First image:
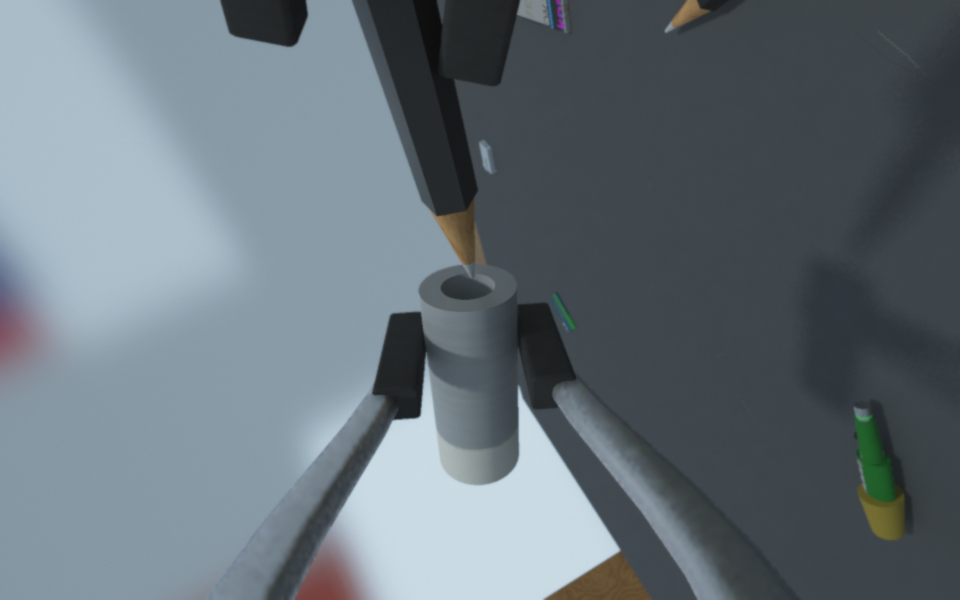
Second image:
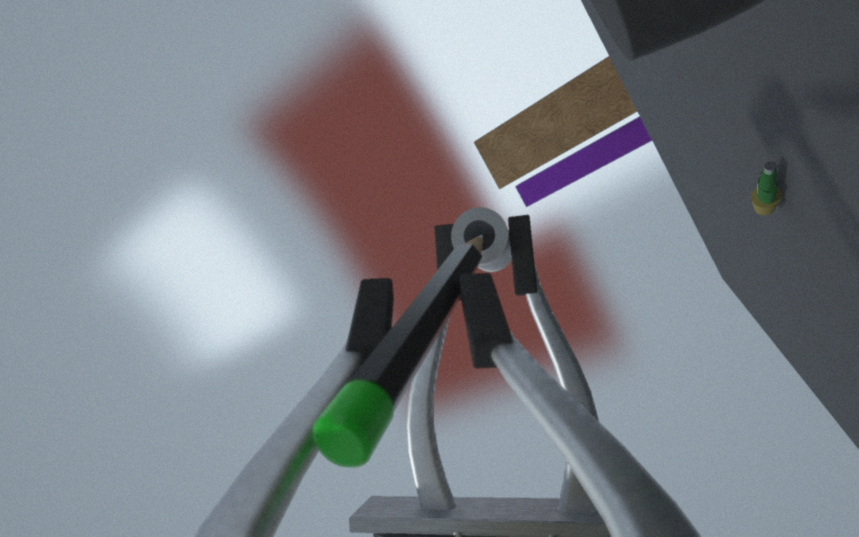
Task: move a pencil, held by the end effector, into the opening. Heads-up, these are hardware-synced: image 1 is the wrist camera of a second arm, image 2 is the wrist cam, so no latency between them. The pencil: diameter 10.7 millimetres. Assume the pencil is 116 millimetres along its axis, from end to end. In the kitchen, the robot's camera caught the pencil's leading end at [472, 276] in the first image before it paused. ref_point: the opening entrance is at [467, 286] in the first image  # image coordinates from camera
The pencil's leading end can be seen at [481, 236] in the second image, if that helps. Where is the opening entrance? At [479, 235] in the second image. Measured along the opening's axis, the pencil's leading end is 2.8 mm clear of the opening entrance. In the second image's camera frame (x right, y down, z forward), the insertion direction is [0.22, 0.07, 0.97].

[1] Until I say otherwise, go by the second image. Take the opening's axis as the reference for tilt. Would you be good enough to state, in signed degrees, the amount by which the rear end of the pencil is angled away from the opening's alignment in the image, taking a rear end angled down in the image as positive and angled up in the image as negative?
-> +25°

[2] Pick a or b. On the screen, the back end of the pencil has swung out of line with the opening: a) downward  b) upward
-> a

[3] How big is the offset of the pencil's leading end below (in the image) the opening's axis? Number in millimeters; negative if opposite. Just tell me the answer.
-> +0.7

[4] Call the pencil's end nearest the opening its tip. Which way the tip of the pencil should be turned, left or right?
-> It should be turned to the left.

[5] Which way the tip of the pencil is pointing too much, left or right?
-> It points too much to the right.
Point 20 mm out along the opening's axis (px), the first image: [461, 201]
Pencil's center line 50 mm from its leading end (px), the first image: [413, 67]
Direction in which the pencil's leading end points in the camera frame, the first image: [0.16, 0.56, 0.81]
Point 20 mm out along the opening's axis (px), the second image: [472, 227]
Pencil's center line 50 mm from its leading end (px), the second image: [447, 286]
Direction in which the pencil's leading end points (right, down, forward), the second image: [0.30, -0.36, 0.88]
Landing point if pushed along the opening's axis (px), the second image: [482, 237]
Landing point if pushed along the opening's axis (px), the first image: [473, 287]

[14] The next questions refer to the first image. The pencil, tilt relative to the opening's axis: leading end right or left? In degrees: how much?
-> Right, 8°
